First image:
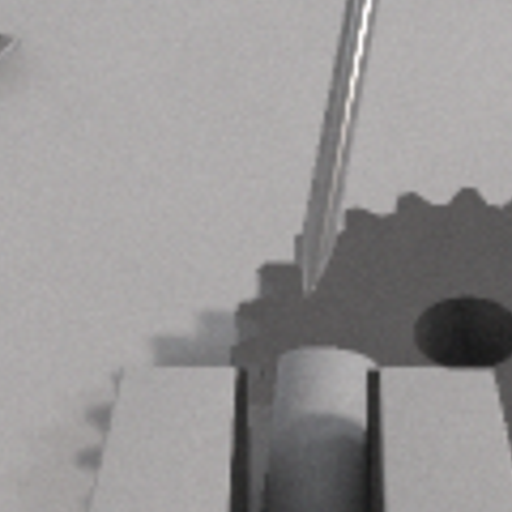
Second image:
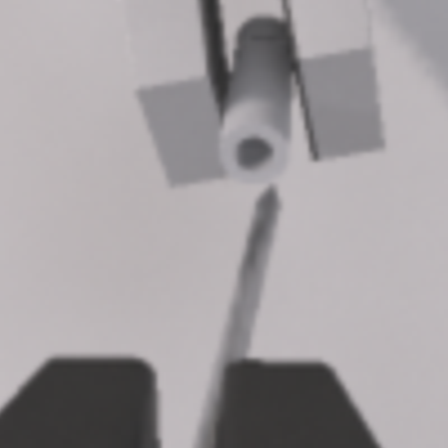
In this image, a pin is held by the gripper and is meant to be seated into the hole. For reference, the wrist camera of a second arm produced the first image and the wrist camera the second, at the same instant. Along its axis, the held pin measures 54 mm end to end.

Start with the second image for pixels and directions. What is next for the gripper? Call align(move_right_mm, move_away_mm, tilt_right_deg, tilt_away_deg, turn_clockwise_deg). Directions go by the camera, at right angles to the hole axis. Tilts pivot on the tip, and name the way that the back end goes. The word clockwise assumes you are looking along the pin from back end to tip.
align(-2.3, 0.0, 5, 3, 0)
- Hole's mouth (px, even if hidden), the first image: [329, 366]
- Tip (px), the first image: [307, 296]
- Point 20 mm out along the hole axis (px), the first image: [354, 126]
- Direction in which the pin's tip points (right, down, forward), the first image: [-0.16, 0.89, -0.44]
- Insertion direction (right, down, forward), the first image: [-0.09, 0.86, -0.50]
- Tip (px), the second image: [273, 185]
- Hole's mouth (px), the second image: [254, 154]
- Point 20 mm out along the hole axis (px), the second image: [242, 269]
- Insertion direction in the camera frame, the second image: [0.04, -0.36, 0.93]
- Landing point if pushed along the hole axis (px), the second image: [275, 156]
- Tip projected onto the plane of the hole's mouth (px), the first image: [299, 366]
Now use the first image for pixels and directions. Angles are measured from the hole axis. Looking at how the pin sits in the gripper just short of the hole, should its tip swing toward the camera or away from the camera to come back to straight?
Its tip should swing 4° toward the camera.
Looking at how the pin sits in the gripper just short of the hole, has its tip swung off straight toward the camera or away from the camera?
Its tip has swung 4° away from the camera.
